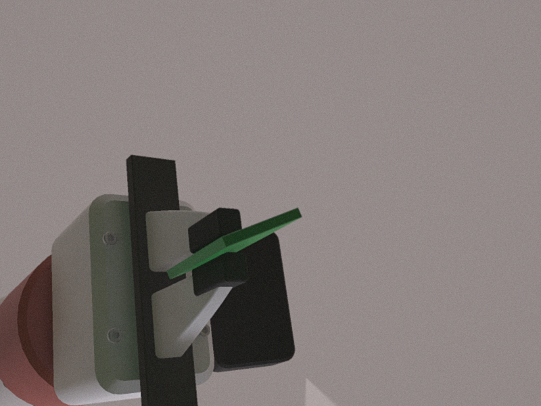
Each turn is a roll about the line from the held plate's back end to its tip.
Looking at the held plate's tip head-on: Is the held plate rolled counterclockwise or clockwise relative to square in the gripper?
Counterclockwise

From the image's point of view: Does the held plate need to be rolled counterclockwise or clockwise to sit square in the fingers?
Clockwise

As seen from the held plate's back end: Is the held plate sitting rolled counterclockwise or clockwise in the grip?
Clockwise

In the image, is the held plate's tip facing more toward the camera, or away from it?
Toward
